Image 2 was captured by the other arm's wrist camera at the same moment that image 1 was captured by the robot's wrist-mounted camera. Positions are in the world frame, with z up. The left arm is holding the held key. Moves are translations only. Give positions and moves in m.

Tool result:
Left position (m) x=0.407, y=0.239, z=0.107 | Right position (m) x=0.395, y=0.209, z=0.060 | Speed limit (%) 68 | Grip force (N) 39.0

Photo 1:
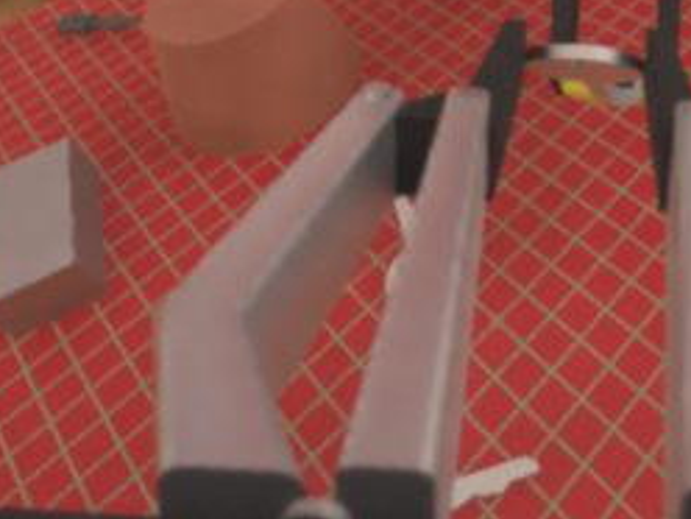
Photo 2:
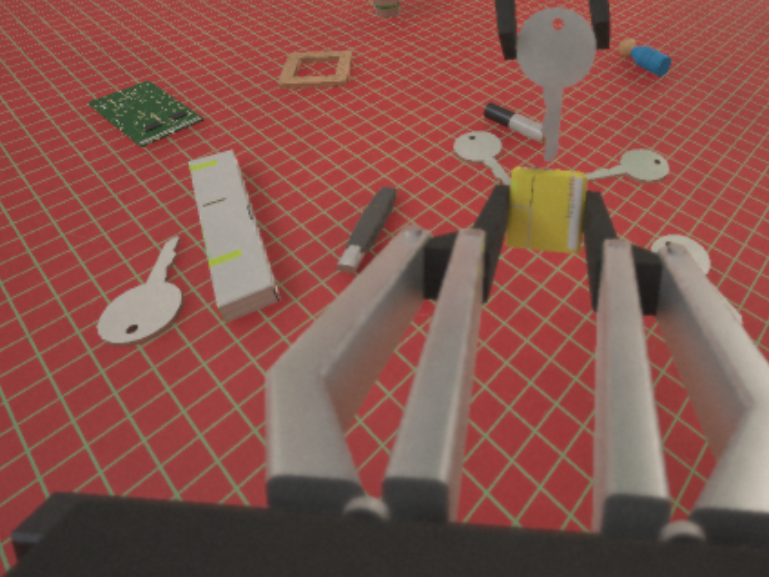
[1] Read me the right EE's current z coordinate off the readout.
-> 0.060
